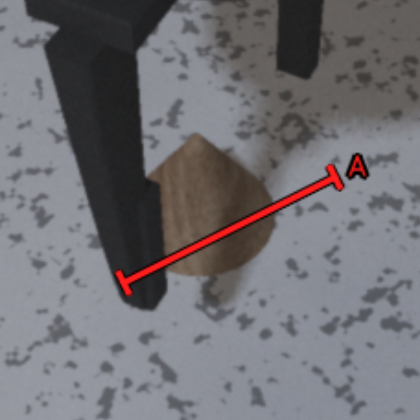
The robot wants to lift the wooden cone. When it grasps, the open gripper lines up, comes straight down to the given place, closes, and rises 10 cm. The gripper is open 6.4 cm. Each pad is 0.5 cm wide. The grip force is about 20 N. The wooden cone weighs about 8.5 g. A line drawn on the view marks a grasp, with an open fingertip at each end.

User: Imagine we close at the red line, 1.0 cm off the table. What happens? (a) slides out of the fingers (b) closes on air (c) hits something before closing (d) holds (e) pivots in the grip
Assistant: a
